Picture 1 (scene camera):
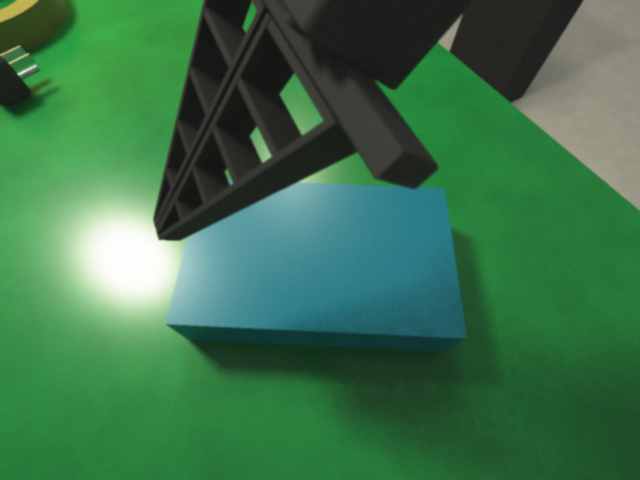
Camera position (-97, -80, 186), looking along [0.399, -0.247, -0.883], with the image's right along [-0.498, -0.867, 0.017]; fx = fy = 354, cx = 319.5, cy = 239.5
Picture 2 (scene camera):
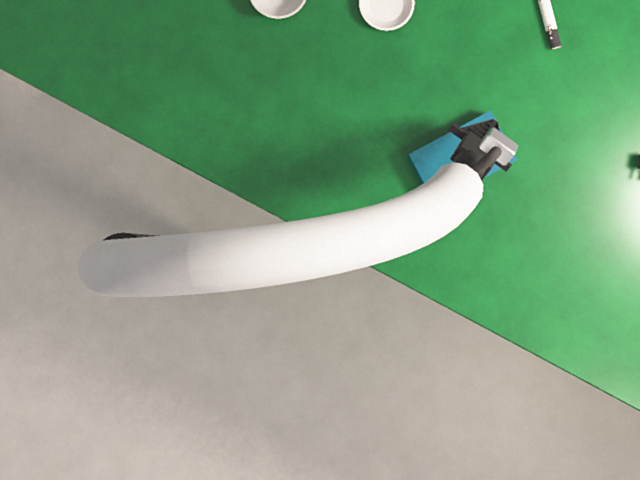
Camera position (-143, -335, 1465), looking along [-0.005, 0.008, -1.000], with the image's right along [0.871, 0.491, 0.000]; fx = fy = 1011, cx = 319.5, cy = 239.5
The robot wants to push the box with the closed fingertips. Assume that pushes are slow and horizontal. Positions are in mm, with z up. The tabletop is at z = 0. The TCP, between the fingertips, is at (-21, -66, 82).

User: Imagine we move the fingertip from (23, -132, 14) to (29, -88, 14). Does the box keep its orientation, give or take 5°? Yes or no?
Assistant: No
